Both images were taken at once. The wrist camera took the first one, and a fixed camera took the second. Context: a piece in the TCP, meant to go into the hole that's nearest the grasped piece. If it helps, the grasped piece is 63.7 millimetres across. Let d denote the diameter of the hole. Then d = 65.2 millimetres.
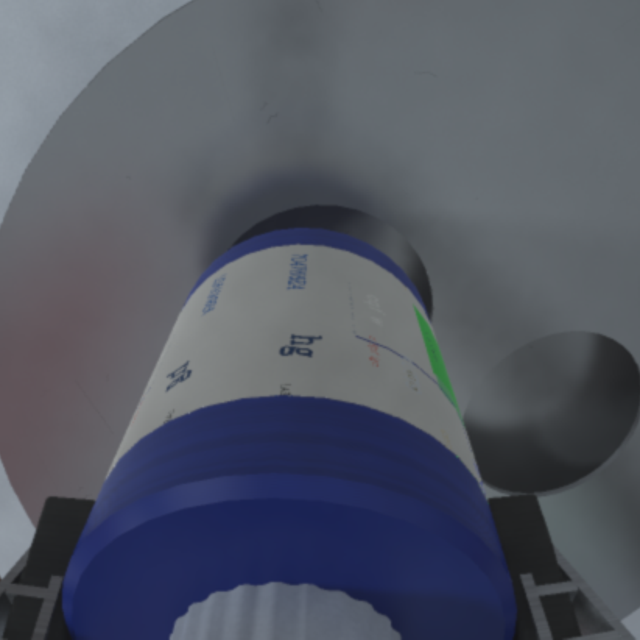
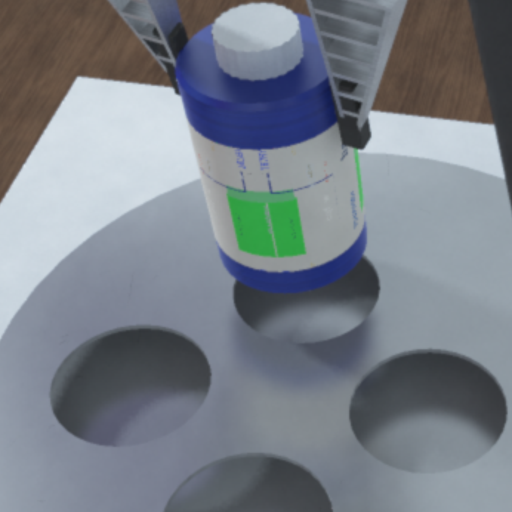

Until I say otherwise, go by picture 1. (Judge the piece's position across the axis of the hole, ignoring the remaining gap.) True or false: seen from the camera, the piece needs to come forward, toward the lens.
False
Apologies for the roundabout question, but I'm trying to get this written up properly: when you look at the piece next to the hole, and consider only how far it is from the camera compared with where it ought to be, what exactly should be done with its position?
Move it farther from the camera
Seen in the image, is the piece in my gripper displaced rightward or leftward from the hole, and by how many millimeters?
Leftward, 4.9 mm
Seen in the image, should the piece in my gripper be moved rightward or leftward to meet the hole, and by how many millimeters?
Rightward, 4.9 mm
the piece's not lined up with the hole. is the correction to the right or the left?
to the right
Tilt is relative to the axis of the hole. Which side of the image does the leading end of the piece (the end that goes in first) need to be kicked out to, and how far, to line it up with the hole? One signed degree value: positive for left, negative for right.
2°
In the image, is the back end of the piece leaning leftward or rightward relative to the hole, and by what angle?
Leftward, 2°
